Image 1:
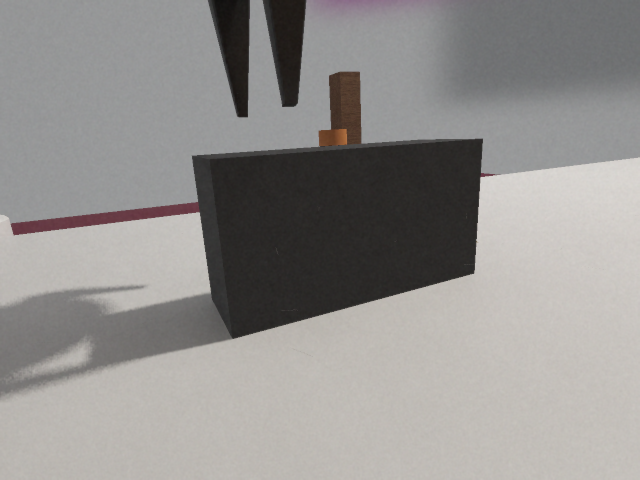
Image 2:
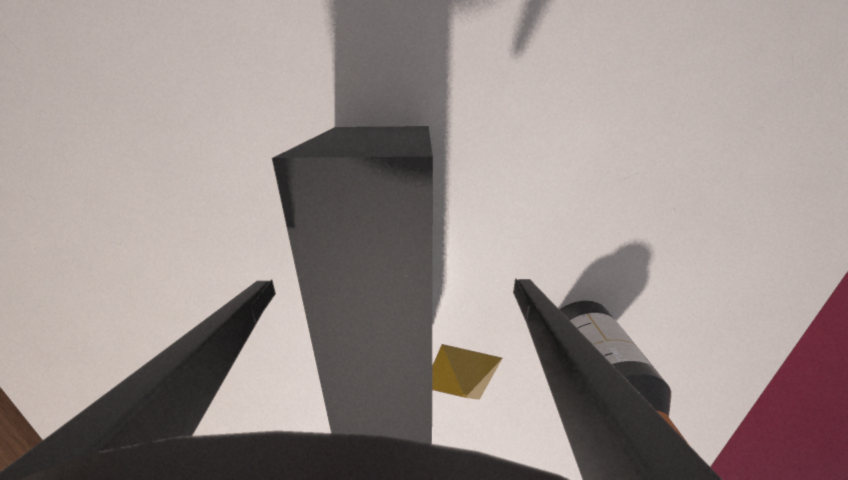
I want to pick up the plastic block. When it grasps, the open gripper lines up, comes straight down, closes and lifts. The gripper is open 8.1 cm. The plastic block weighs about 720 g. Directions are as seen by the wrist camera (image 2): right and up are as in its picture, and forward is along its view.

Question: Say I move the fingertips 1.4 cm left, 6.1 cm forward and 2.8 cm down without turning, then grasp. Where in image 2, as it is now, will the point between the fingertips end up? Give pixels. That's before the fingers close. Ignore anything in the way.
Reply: (379, 321)

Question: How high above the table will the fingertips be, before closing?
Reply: 6.6 cm

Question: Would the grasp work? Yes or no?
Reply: Yes

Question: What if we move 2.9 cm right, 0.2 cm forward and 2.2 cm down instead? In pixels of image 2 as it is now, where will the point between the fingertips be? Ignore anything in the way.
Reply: (479, 349)

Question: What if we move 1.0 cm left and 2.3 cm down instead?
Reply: (363, 353)

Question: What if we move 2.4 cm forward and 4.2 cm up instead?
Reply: (399, 175)

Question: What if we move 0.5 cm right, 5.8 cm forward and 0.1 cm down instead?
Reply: (414, 271)

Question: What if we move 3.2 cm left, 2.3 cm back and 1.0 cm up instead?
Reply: (266, 259)

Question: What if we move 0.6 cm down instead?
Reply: (394, 304)

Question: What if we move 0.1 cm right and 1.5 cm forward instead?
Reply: (401, 280)

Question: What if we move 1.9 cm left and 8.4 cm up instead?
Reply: (337, 39)
